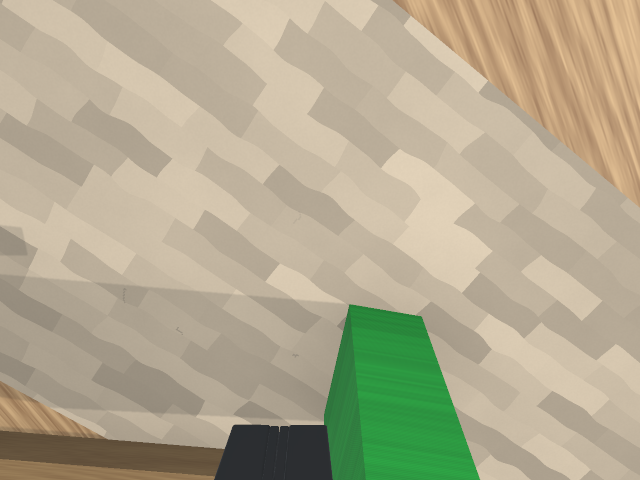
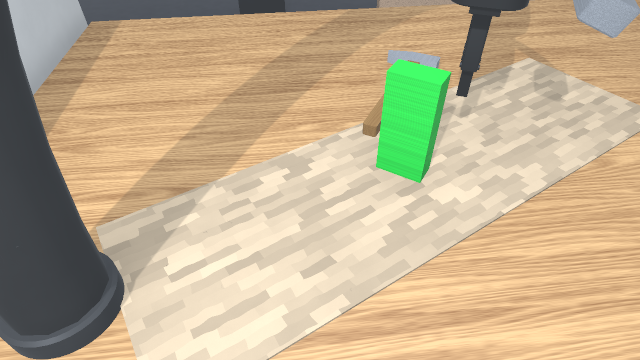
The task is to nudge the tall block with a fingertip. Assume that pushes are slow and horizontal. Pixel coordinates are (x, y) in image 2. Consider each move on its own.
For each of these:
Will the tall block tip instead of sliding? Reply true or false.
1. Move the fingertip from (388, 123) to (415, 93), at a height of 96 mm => true
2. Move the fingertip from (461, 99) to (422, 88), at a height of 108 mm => true
